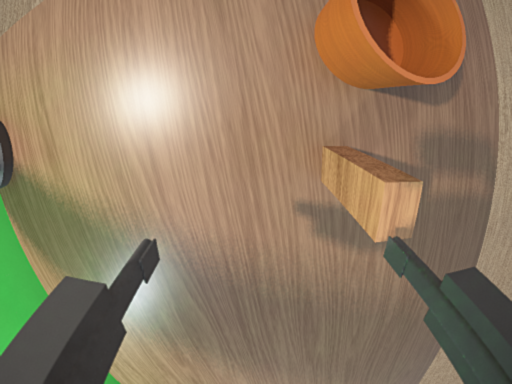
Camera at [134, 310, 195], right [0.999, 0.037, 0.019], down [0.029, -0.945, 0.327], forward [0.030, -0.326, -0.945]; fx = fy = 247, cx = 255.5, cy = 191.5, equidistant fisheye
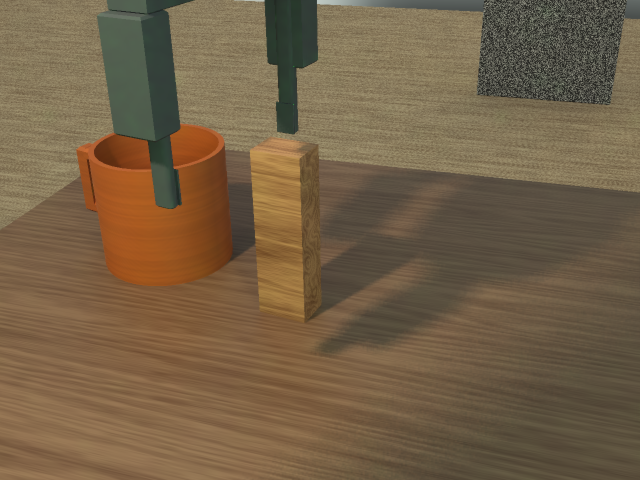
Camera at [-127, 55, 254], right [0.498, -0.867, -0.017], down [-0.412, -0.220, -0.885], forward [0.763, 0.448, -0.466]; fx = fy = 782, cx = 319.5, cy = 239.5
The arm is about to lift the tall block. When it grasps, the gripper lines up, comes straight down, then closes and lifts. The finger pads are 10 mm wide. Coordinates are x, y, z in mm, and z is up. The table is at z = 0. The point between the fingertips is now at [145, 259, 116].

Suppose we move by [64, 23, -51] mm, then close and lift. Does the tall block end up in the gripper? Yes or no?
Yes
